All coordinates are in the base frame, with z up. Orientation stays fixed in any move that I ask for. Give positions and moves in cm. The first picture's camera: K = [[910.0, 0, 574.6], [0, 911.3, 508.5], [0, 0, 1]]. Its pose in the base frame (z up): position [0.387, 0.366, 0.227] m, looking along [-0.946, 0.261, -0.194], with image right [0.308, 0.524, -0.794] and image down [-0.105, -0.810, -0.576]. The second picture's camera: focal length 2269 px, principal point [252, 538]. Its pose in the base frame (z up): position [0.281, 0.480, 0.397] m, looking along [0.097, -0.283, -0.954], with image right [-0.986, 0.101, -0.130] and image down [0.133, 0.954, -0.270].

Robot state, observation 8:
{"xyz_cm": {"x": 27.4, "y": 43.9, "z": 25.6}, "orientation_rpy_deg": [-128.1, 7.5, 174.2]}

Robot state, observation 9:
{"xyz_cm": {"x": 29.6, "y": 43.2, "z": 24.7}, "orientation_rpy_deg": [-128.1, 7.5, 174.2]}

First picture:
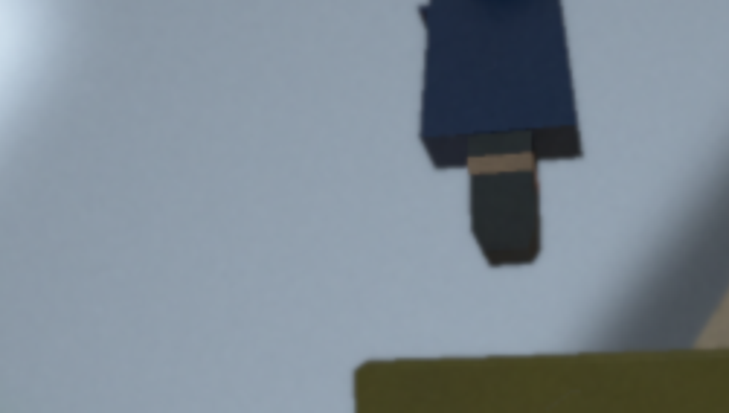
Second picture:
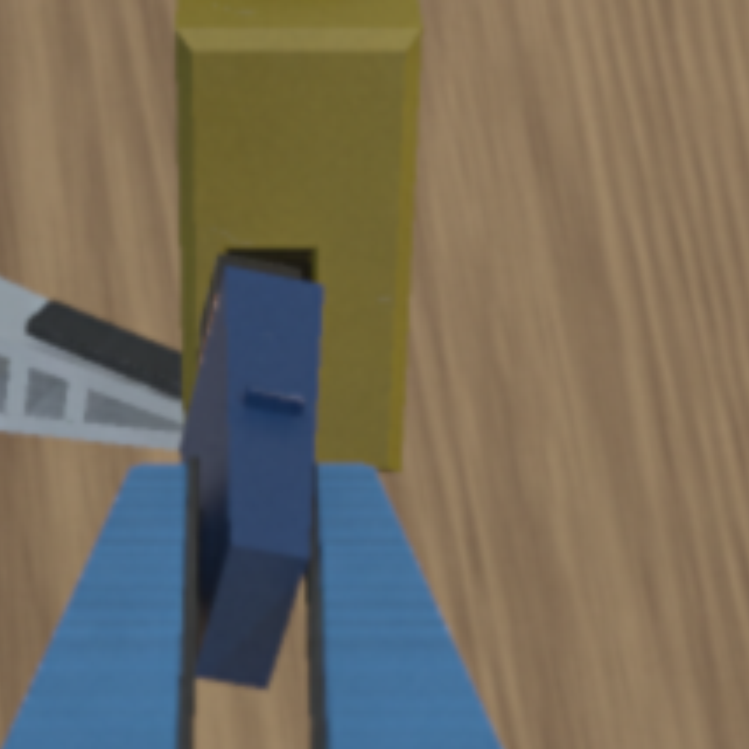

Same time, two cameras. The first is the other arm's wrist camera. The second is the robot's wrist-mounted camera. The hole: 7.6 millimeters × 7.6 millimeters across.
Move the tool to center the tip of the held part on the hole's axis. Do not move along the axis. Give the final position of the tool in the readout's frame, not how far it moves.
{"x": 29.5, "y": 43.6, "z": 24.1}
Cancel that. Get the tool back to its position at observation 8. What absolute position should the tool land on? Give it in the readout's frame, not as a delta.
{"x": 27.4, "y": 43.9, "z": 25.6}
